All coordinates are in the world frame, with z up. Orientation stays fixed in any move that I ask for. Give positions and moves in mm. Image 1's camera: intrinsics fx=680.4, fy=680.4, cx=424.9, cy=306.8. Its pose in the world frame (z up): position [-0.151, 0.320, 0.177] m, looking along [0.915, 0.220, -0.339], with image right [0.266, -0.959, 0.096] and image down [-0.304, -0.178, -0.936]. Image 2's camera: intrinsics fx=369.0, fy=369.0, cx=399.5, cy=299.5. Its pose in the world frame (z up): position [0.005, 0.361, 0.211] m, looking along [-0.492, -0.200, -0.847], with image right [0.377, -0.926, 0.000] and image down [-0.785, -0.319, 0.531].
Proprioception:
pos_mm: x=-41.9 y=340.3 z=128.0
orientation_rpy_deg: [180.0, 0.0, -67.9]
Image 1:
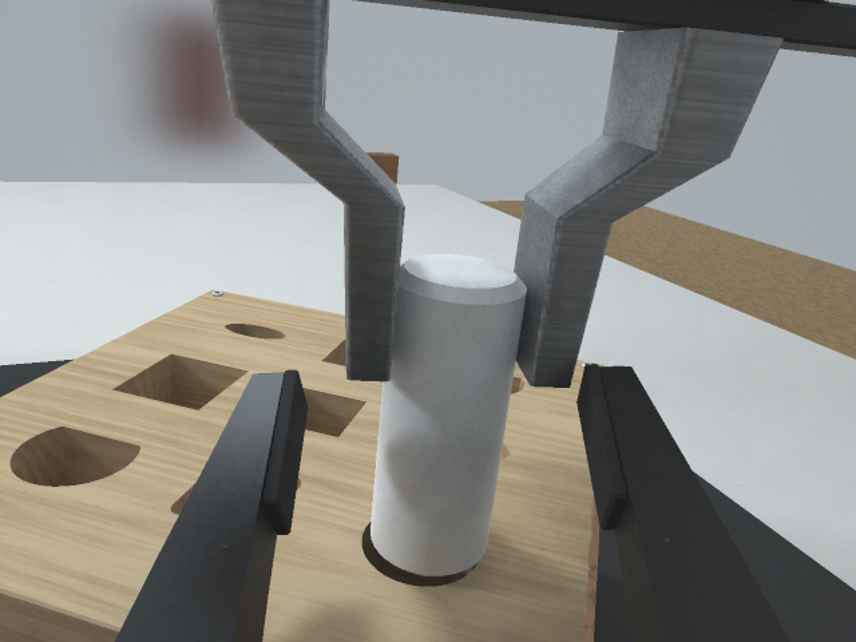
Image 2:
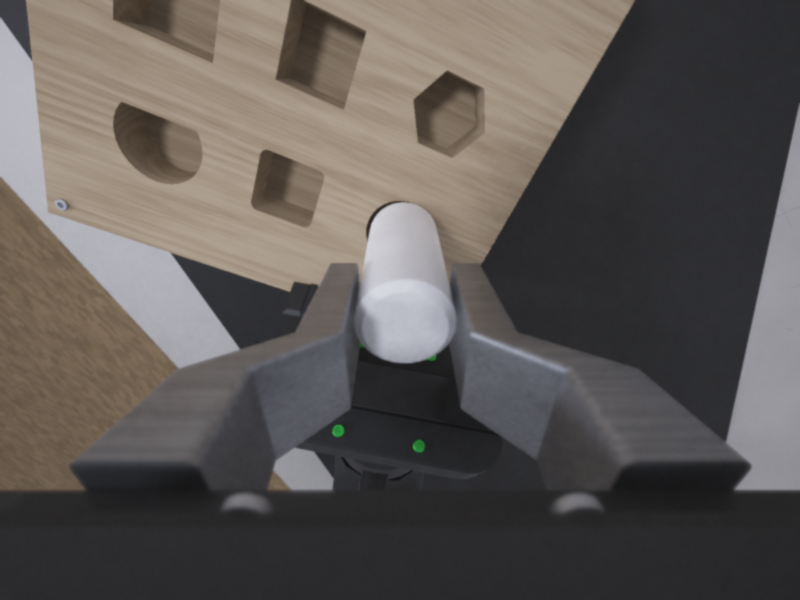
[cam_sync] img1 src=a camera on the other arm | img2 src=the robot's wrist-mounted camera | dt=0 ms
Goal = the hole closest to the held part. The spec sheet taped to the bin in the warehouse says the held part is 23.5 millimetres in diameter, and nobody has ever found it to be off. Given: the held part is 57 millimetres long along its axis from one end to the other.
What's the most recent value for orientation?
[180.0, 0.0, -67.9]

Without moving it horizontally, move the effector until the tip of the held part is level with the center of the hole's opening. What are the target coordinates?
x=-41.9 y=340.3 z=127.9
